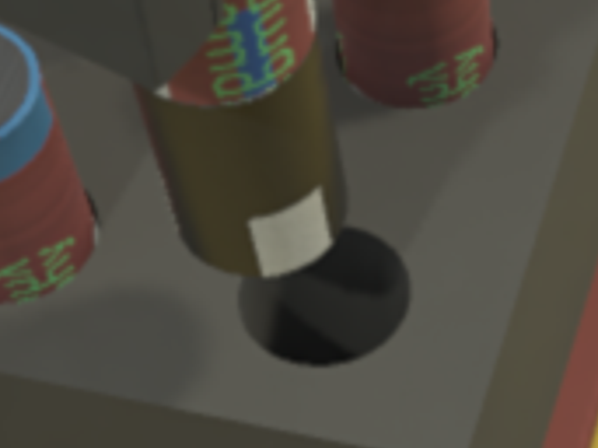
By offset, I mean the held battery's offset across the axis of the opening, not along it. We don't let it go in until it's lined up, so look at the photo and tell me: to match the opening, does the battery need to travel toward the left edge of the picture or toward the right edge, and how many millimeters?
Toward the right edge, 4.4 mm
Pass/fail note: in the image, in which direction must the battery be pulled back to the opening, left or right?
Right
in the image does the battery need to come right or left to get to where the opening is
right
